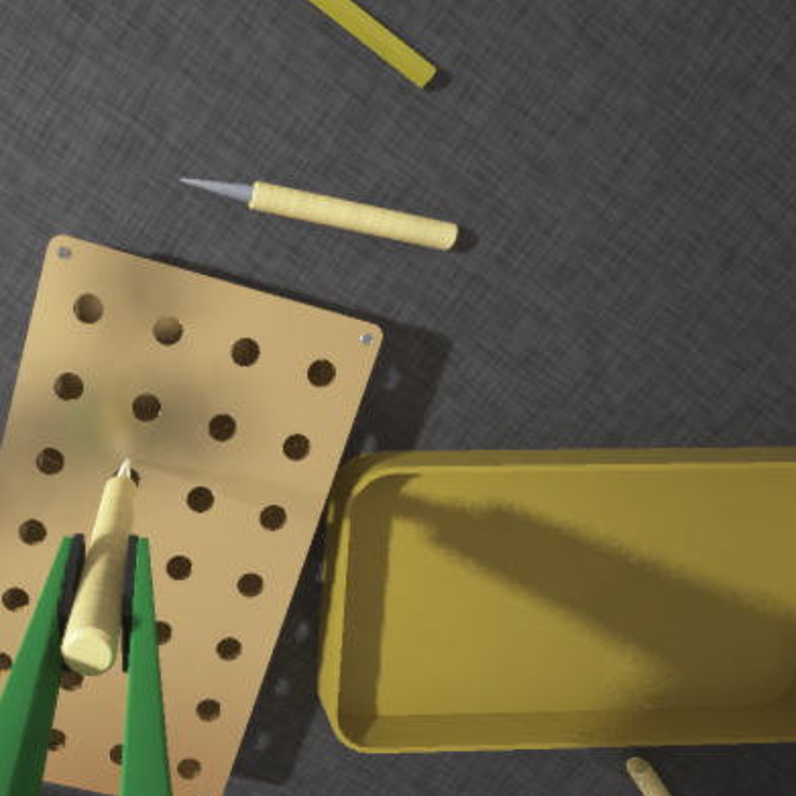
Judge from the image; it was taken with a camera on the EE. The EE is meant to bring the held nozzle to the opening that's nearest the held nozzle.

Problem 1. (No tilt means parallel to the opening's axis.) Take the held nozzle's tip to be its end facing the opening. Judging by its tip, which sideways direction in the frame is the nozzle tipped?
Right
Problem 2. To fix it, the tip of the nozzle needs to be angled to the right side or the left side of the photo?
It needs to be angled to the left side.
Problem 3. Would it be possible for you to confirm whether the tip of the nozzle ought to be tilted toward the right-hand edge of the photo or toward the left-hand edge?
It ought to be tilted toward the left-hand edge.
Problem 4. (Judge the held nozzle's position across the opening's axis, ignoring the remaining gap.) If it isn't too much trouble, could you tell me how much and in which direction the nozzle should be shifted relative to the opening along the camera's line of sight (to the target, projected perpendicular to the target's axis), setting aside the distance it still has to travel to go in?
8.2 mm away from the camera
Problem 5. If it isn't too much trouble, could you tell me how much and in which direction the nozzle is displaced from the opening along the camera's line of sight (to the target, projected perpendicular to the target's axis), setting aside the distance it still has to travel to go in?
8.2 mm toward the camera
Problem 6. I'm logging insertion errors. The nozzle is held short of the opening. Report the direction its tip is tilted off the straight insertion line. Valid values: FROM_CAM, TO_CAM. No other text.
TO_CAM
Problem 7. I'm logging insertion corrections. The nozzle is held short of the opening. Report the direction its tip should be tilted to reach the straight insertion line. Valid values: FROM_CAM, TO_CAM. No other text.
FROM_CAM
